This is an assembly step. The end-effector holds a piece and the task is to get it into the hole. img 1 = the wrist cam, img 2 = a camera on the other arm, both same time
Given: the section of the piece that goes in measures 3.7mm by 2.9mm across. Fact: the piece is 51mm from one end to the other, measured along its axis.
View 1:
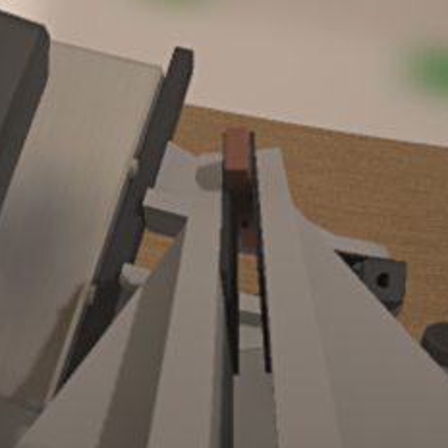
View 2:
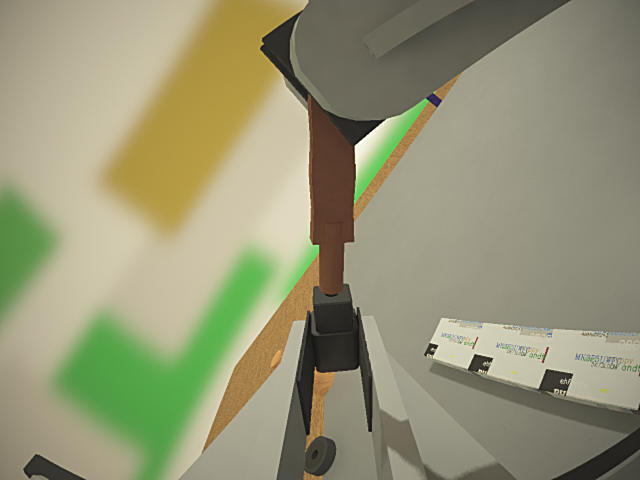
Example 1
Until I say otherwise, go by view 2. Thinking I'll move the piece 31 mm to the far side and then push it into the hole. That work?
Not yet. Swing the piece's rear end 4° left, pivoting on its tip. Turn it 9° clockwise, as seen from its rear end. Then make that move, and push it straight in.
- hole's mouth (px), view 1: (384, 280)
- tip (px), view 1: (250, 241)
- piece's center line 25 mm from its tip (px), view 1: (245, 207)
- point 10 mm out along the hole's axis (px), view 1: (392, 269)
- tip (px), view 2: (331, 288)
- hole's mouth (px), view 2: (331, 293)
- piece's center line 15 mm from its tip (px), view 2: (331, 192)
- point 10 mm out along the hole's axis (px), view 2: (328, 260)
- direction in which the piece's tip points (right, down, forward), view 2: [0.01, 0.94, 0.35]
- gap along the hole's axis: 19 mm
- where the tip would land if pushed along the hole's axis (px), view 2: (338, 374)
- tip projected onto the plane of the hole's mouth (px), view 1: (252, 265)
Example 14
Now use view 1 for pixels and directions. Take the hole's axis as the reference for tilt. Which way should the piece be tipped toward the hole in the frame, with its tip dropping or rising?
dropping
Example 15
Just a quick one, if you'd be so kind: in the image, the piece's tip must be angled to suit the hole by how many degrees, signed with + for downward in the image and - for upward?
+4°
